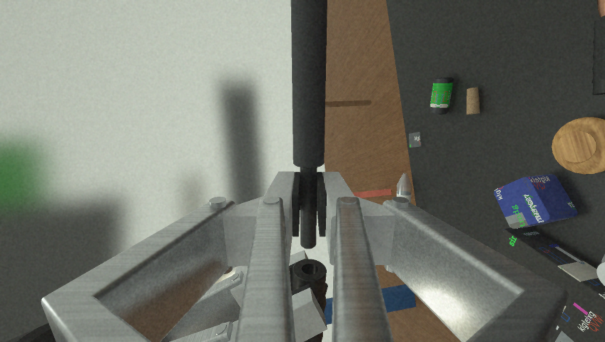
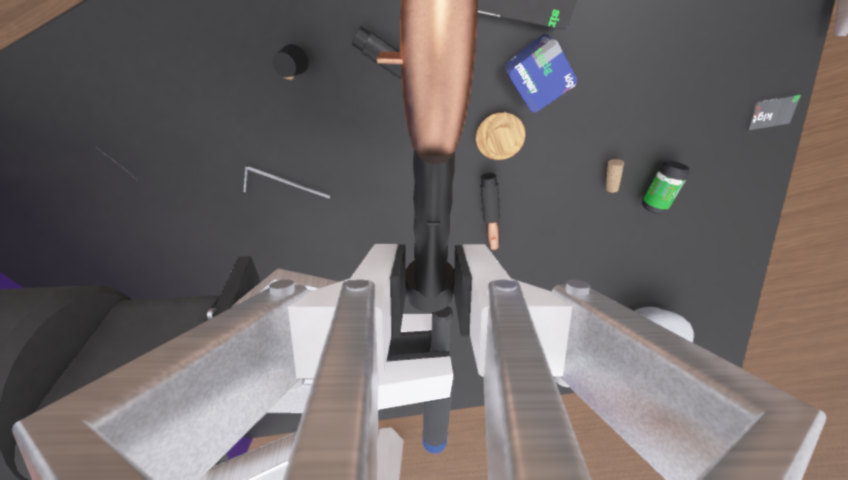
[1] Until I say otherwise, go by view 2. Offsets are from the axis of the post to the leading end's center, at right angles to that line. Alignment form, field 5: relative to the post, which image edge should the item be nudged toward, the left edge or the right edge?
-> Right edge

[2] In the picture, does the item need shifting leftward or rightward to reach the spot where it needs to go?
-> It needs shifting rightward.

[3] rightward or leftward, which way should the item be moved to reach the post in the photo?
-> rightward

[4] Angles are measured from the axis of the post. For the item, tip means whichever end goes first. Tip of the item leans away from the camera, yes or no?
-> Yes

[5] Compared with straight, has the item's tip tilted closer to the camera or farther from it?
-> Farther from the camera.

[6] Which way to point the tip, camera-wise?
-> Toward the camera.
